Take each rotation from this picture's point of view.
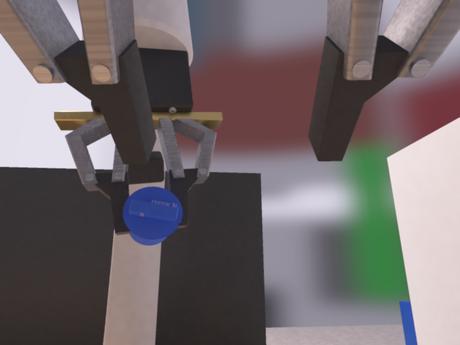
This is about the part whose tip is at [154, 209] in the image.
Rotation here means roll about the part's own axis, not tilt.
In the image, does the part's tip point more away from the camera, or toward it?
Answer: Toward

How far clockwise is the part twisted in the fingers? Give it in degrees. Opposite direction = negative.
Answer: 16

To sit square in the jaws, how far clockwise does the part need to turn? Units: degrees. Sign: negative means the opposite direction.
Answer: -16
